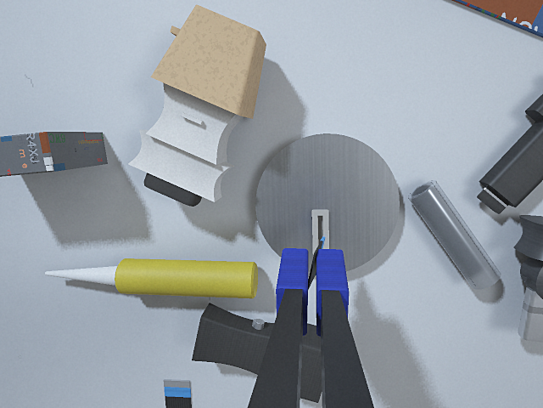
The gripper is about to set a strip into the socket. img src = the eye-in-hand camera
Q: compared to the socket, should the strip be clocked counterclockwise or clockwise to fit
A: counterclockwise
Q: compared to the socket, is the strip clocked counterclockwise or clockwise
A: clockwise
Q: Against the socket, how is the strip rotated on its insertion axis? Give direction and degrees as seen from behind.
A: Clockwise 13°
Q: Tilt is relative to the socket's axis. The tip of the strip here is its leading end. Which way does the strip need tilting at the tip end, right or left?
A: Left
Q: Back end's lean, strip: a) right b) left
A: b
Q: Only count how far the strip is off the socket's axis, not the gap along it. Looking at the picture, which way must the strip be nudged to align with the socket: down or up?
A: Up
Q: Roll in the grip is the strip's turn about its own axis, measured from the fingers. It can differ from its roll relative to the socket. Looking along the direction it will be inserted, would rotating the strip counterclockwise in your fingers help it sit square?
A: Yes
